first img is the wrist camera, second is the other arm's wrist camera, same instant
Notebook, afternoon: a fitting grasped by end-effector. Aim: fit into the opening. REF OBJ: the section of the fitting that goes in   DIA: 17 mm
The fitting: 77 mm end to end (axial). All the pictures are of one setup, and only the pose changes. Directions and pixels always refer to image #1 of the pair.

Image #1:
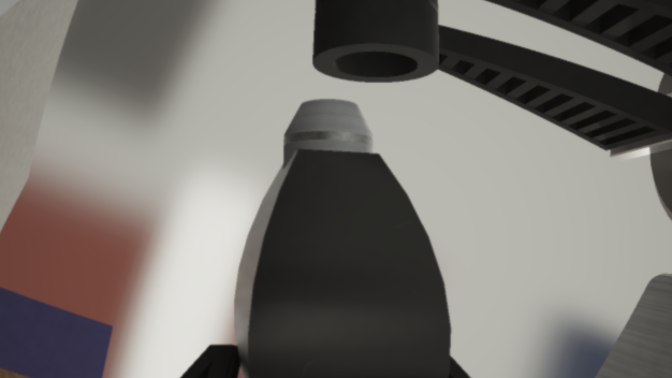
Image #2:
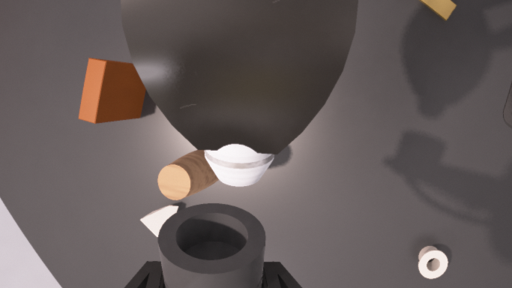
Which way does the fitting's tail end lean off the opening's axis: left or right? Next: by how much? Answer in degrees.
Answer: 0 degrees

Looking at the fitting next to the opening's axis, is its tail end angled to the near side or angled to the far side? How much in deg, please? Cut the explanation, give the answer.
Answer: 0 degrees

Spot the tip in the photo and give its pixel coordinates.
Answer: (329, 105)

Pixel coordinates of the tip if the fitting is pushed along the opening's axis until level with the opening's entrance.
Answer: (331, 51)

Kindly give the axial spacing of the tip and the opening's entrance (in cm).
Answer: 1.1

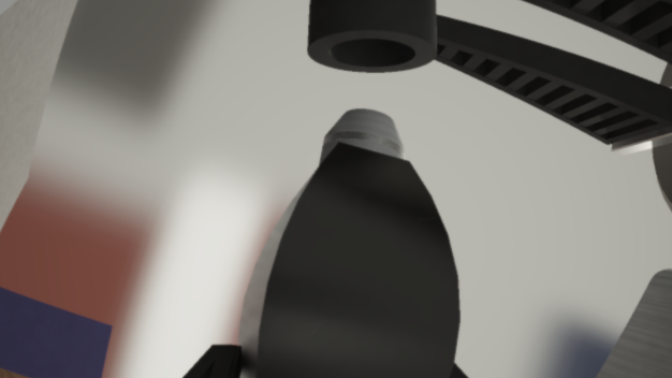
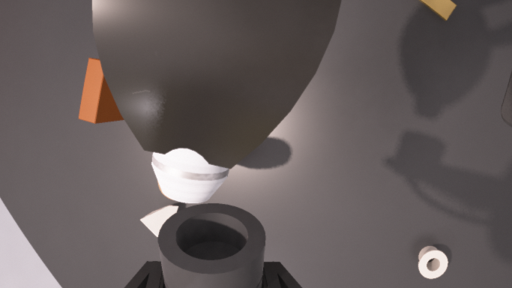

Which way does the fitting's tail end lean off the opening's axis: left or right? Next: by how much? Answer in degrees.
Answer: 8 degrees left

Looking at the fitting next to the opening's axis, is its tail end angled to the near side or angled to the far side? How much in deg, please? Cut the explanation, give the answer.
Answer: 13 degrees to the near side

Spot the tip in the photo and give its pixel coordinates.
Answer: (368, 120)

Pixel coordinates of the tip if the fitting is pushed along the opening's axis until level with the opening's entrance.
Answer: (369, 62)

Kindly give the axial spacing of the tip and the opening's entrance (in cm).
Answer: 1.3
